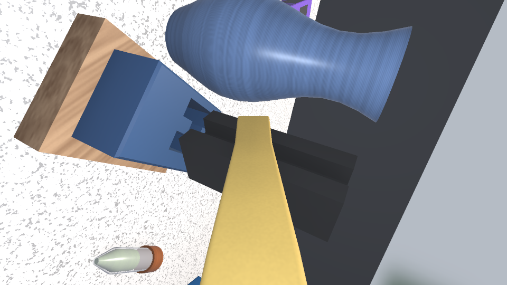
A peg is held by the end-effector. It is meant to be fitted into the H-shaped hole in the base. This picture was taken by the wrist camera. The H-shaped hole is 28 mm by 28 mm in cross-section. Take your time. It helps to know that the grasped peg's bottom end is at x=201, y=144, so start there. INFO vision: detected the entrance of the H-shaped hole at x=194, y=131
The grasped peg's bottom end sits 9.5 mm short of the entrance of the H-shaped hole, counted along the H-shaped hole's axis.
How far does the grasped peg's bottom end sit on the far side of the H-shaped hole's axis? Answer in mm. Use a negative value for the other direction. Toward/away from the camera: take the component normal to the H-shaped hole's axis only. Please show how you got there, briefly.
Tip at x=201, y=144, H-shaped hole at x=194, y=131
Gap along the axis ≈ 9.5 mm
Pushed straight in, it lands at x=186, y=138
Its miss has a component of 4.7 px to the near side
Scale that way ≈ 1.11 px/mm
Offset = 4.7 / 1.11 = 4.2 mm
Final answer: -4.2

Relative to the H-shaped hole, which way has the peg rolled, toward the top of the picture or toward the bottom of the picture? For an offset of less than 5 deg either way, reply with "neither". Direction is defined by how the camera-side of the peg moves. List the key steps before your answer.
Across its tip, its midline runs from x=184, y=159 to x=215, y=130
Matched to the H-shaped hole, that would run from x=191, y=168 to x=211, y=120
So it's rolled about 39° toward the top of the picture
Final answer: up

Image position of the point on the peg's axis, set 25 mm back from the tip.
x=242, y=160

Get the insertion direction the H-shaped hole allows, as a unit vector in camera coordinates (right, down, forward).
[-0.88, -0.31, 0.36]

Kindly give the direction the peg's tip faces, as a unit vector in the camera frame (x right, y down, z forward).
[-0.88, -0.31, 0.36]
